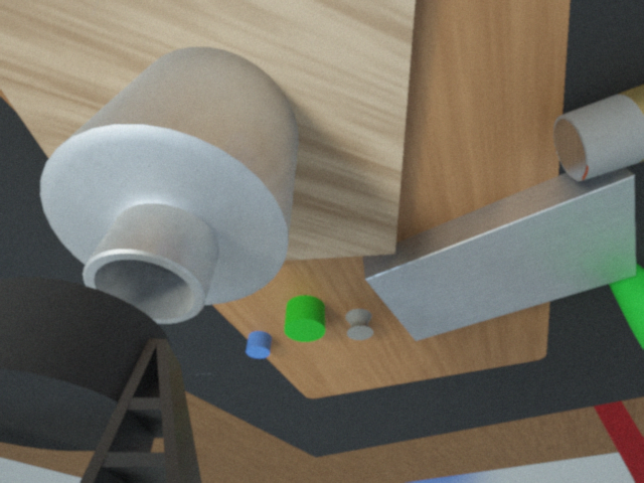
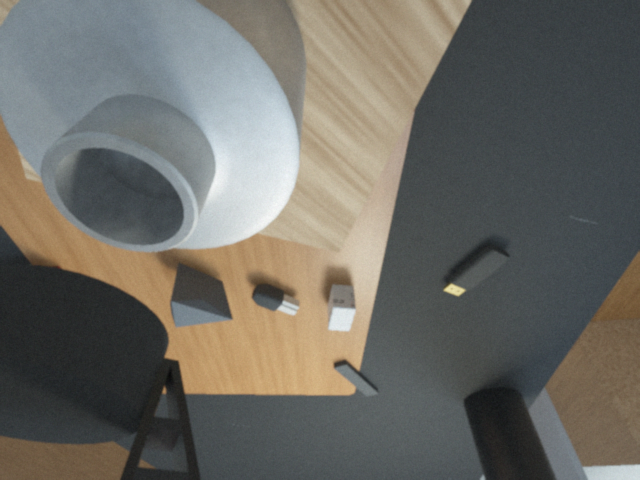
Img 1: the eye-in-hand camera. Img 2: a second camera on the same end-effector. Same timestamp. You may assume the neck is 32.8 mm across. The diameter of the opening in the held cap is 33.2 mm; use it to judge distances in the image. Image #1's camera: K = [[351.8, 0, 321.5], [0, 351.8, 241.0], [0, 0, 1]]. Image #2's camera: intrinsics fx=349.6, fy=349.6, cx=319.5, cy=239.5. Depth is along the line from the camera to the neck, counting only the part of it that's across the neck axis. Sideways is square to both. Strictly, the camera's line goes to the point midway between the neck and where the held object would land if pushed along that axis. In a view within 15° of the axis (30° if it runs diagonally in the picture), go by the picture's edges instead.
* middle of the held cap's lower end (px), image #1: [78, 335]
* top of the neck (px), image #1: [145, 292]
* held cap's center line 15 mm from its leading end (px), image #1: [35, 410]
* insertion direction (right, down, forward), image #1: [0.00, -0.68, 0.73]
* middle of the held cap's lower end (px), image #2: [74, 325]
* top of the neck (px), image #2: [122, 202]
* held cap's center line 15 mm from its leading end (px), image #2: [29, 401]
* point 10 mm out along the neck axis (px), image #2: [101, 232]
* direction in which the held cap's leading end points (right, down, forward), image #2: [0.00, -0.68, 0.73]
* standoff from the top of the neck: 23.0 mm
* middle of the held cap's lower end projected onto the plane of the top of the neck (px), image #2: [121, 246]
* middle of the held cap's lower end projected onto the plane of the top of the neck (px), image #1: [124, 255]
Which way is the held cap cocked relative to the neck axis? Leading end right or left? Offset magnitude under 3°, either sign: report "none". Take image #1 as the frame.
none
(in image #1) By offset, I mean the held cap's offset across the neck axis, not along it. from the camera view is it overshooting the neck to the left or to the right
to the left
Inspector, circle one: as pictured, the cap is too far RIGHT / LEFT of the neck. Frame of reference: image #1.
Left
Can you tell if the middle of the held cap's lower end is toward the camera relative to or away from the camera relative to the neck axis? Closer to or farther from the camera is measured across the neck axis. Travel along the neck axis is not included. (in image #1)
toward
